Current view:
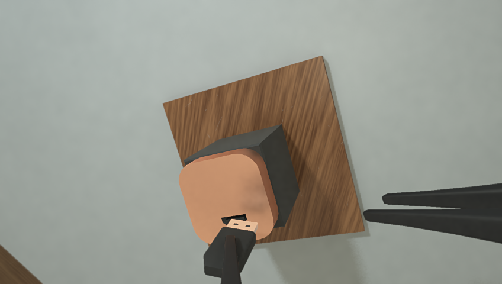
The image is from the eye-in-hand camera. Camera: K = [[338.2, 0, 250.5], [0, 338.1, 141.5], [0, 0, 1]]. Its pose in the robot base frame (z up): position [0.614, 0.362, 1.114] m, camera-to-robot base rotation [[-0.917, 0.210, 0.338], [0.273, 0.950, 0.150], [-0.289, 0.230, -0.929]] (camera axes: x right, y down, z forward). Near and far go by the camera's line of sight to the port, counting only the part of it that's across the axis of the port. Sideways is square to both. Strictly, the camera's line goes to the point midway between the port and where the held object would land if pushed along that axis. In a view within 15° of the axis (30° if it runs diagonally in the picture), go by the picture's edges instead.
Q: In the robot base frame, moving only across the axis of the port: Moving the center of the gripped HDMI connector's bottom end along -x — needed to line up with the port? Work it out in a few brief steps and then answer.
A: Move right ≈ -5.6 mm, along [-0.66, 0.75, 0.00]
Move farther from the camera ≈ 7.8 mm, along [0.75, 0.66, 0.00]
x: -5.6 × -0.66 + 7.8 × 0.75 = 9.5 mm
So: No
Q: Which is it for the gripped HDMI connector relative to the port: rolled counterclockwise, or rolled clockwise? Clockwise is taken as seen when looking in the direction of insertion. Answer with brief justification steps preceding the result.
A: Across its tip, its midline runs from [231, 222] to [258, 226]
Matched to the port, that would run from [232, 225] to [257, 222]
So it's rolled about 17° clockwise
So: Clockwise
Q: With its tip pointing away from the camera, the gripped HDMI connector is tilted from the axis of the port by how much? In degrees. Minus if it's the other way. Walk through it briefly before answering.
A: Tip at [244, 224]
30 mm back along its center line: [222, 263]
If it were straight, that would be at [223, 256]
The difference has a component of 5.6 px farther from the camera
At about 1.94 px/mm, that's 5.6 / 1.94 = 2.9 mm
Its tail end leans asin(2.9 / 30) = 6° that way, so its tip points closer to the camera
So: -6
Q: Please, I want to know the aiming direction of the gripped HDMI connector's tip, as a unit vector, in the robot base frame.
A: [-0.04, -0.10, -0.99]
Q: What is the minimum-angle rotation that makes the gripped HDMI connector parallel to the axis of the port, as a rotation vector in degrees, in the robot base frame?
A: [6, -2, 0]
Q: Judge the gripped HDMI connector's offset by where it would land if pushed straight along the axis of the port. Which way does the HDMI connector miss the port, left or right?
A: right
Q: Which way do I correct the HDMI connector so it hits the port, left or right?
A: left
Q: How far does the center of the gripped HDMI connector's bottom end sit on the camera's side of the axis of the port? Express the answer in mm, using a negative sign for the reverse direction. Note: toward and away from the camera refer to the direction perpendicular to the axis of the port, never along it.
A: +7.8
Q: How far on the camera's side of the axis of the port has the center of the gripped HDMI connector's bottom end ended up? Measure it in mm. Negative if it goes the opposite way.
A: +7.8
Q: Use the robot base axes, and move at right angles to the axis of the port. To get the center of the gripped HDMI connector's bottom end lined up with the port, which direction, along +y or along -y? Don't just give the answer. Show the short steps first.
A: Move right ≈ -5.6 mm, along [-0.66, 0.75, 0.00]
Move farther from the camera ≈ 7.8 mm, along [0.75, 0.66, 0.00]
y: -5.6 × 0.75 + 7.8 × 0.66 = 0.9 mm
So: +y
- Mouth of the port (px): [234, 220]
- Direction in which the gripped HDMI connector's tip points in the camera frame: [0.30, -0.33, 0.89]
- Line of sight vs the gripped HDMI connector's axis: 38°
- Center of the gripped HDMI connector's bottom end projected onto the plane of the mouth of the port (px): [250, 216]
